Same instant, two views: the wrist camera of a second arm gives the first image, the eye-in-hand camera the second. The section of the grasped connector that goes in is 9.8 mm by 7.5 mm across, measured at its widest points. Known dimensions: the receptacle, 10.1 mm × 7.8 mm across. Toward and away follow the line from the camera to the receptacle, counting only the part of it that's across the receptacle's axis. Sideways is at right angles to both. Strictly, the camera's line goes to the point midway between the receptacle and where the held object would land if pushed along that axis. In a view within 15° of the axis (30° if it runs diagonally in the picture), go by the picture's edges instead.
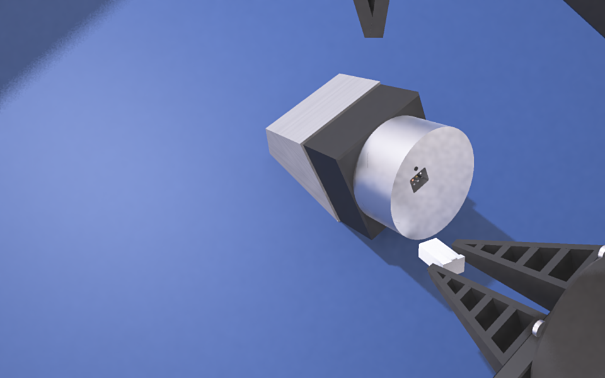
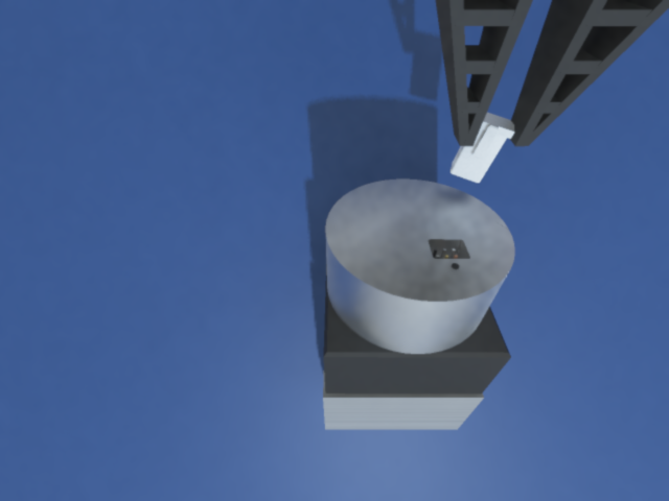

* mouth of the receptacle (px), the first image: (419, 180)
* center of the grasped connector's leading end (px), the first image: (427, 247)
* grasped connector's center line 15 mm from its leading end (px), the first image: (449, 264)
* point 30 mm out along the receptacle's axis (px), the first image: (477, 204)
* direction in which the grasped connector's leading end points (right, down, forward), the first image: [-0.38, -0.38, 0.84]
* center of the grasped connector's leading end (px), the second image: (465, 173)
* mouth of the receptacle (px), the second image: (448, 248)
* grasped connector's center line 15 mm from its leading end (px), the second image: (489, 129)
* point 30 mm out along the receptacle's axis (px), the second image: (484, 144)
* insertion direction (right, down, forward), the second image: [0.00, 0.71, 0.71]
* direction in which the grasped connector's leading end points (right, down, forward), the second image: [-0.18, 0.66, 0.73]
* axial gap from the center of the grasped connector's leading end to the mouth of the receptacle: 5.8 mm
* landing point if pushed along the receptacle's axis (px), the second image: (460, 188)
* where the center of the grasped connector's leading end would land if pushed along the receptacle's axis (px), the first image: (418, 242)
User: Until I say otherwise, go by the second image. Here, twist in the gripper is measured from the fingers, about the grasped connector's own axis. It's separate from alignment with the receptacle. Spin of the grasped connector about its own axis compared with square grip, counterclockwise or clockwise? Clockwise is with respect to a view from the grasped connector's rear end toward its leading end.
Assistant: clockwise
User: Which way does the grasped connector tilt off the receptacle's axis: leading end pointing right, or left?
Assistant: left
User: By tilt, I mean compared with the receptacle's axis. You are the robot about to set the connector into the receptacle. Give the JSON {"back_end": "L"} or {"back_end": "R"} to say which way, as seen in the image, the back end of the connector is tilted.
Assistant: {"back_end": "R"}
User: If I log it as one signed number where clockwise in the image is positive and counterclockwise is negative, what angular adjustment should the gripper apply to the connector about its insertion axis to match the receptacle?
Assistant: -20°
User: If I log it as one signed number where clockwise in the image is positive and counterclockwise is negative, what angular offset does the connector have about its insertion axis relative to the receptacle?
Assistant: 20°
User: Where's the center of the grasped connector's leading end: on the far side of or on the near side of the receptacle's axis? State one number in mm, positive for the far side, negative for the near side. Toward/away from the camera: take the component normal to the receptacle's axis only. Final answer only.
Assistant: 31.9
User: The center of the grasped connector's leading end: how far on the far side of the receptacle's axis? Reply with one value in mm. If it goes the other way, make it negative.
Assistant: 31.9
